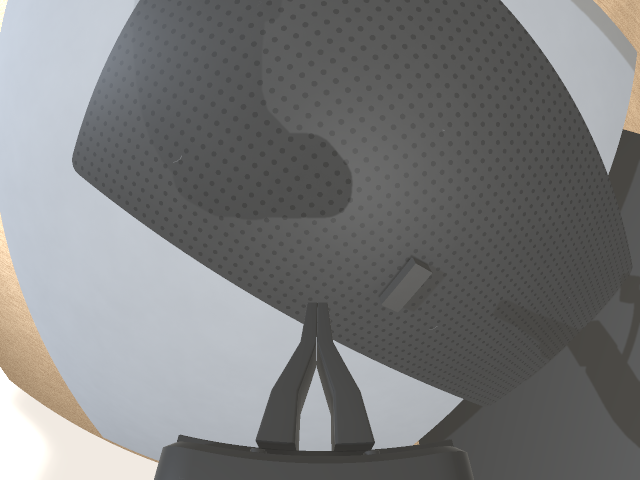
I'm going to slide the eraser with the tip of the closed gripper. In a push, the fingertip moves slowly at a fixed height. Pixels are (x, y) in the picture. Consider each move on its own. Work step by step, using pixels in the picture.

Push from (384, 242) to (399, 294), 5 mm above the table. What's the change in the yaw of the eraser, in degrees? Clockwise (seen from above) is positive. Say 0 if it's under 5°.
Center of mass: (405, 285)
Looking along the push, its line passes 7 mm right of the center of mass.
Pushing on the right turns it counterclockwise.
Answer: -29

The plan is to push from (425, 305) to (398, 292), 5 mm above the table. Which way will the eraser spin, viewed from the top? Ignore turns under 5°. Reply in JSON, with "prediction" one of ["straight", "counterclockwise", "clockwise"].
Center of mass: (405, 285)
Looking along the push, its line passes 9 mm left of the center of mass.
Pushing on the left turns it clockwise.
Answer: {"prediction": "clockwise"}

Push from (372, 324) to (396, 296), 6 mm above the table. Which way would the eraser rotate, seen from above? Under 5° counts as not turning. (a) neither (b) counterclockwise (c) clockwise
Center of mass: (405, 285)
The line of the push goes through the center of mass.
That leaves almost no lever to turn it.
Answer: a

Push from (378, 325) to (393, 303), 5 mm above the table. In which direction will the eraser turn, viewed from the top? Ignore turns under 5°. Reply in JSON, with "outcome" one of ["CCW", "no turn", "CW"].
Center of mass: (405, 285)
The line of the push goes through the center of mass.
That leaves almost no lever to turn it.
Answer: {"outcome": "no turn"}

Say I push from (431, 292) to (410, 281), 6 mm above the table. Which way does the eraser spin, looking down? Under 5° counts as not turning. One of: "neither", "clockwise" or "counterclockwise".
Center of mass: (405, 285)
Looking along the push, its line passes 6 mm right of the center of mass.
Pushing on the right turns it counterclockwise.
Answer: counterclockwise
